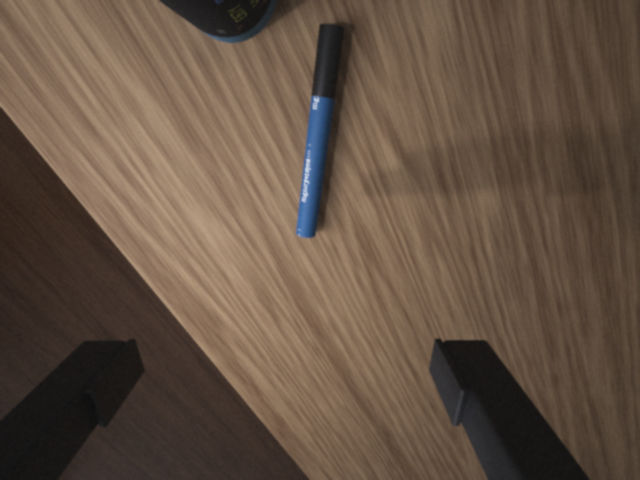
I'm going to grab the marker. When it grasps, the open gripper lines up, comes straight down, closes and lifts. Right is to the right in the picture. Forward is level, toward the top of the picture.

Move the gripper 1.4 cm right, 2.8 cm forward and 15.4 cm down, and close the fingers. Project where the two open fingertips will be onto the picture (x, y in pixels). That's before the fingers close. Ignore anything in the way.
(266, 172) and (383, 172)

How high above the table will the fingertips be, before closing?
0.7 cm

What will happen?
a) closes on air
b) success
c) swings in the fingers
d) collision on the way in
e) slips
b
